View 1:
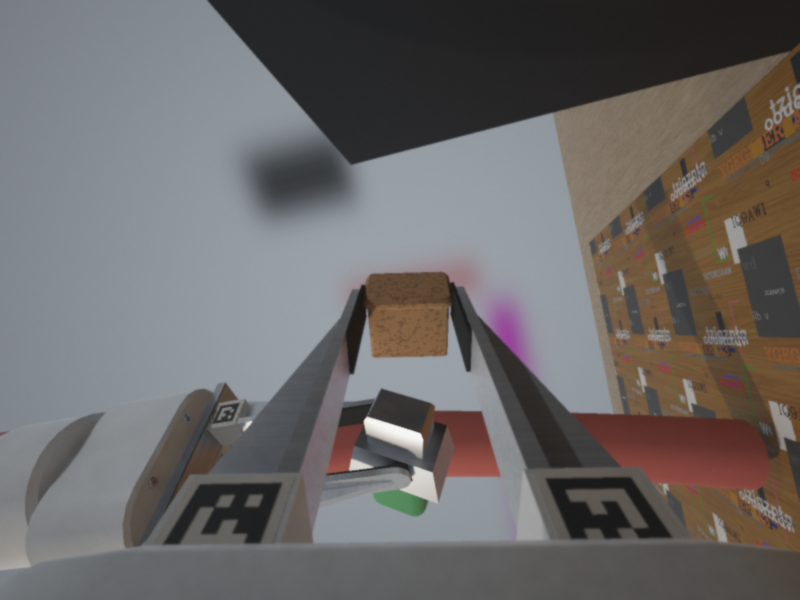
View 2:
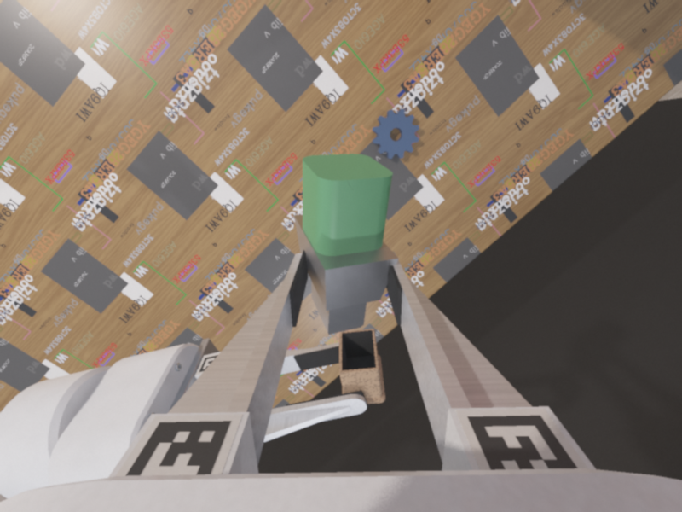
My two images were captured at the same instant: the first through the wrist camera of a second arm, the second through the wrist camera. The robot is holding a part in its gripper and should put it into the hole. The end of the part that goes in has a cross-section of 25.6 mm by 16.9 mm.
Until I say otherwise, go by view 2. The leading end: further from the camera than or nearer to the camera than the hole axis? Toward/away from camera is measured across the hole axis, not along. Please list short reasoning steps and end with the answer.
View 2: leading end at (336, 314), hole at (357, 349)
View 1: leading end at (399, 409), hole at (409, 341)
Let g be the gap along the axis, d the offset away from view 2's camera, and s the offset to the right in view 2
s ≈ -7.6 mm
In view 2 it looks 17.2 mm out along the axis: 0.68 g + 0.73 d + 0.02 s = 17.2
In view 1 it looks -4.7 mm across the axis (right is positive): 0.99 d + 0.11 s = -4.7
Solving: g = 29.7 mm, d = -3.9 mm
Final answer: Nearer
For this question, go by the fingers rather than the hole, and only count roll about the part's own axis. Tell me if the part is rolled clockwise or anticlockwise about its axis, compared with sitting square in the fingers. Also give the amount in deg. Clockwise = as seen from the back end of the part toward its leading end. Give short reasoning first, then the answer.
Across its leading end, its midline runs from (320, 317) to (350, 311)
Square in the fingers, that would run from (320, 313) to (352, 315)
So it's rolled about 20° anticlockwise
Final answer: Anticlockwise, 20°
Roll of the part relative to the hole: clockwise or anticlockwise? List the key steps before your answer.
Across its leading end, its midline runs from (320, 317) to (350, 311)
Matched to the hole, that would run from (320, 313) to (352, 315)
So it's rolled about 21° anticlockwise
Final answer: Anticlockwise
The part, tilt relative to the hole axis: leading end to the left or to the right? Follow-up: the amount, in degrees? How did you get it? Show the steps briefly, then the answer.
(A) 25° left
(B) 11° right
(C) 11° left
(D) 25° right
Leading end at (336, 314)
50 mm back along its center line: (342, 218)
If it were straight, that would be at (317, 219)
The difference has a component of 24.9 px to the right
At about 2.54 px/mm, that's 24.9 / 2.54 = 9.8 mm
Its back end leans asin(9.8 / 50) = 11° that way, so its leading end points to the left
Final answer: C
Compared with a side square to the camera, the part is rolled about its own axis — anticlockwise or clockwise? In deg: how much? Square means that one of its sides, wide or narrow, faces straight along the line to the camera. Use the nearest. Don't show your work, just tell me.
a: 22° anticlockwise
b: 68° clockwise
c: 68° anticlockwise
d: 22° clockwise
a
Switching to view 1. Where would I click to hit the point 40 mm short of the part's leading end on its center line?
(402, 456)
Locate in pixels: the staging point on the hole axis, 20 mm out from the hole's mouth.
(410, 380)
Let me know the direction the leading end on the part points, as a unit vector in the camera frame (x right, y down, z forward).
[-0.03, -0.75, -0.66]
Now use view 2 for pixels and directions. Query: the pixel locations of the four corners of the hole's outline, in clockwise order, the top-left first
(341, 333), (372, 330), (376, 367), (341, 370)
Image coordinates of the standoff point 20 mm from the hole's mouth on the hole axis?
(353, 321)
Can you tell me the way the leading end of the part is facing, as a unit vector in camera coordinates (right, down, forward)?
[-0.06, 0.85, 0.53]
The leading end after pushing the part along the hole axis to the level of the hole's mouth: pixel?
(344, 357)
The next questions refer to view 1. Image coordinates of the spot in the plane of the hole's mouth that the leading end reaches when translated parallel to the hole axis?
(397, 353)
